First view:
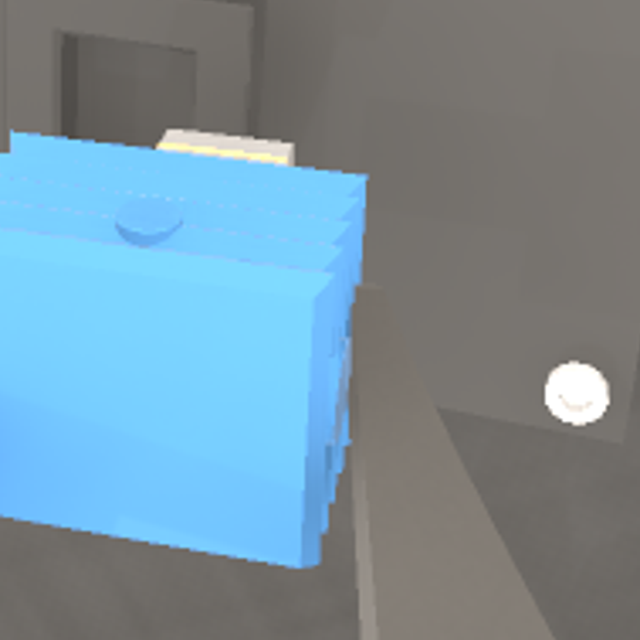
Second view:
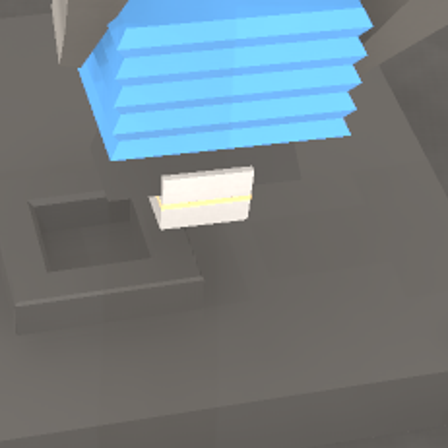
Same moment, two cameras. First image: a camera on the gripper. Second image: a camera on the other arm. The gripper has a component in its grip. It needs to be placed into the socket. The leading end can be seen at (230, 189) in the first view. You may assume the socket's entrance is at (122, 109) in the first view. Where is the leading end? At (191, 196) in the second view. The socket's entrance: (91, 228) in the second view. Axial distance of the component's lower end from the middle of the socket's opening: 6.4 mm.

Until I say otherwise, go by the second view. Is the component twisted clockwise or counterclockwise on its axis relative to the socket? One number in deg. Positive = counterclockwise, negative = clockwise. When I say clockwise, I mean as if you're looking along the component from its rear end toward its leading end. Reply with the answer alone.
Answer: 1

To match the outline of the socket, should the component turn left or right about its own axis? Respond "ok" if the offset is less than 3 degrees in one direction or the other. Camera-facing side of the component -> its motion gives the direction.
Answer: ok

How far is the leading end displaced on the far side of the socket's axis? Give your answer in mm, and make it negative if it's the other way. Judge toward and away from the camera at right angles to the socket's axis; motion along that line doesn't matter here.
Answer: -0.5

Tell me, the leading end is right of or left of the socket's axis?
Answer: Right

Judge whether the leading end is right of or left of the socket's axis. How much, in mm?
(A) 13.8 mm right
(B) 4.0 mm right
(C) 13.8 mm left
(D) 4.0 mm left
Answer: A
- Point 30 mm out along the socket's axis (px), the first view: (10, 244)
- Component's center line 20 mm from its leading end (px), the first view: (180, 295)
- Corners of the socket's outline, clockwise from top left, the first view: (59, 36), (191, 56), (185, 182), (57, 160)
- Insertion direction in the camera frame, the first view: [0.27, -0.36, 0.89]
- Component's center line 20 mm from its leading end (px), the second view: (205, 75)
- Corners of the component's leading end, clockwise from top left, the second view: (140, 173), (221, 164), (244, 219), (161, 229)
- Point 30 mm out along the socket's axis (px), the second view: (87, 45)
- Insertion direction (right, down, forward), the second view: [-0.03, 0.64, 0.77]
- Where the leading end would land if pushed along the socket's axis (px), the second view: (190, 232)
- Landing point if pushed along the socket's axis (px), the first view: (246, 162)

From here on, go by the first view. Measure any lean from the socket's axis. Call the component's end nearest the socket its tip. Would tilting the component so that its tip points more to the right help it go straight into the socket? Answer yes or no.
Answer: yes

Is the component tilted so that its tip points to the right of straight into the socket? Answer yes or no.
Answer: no
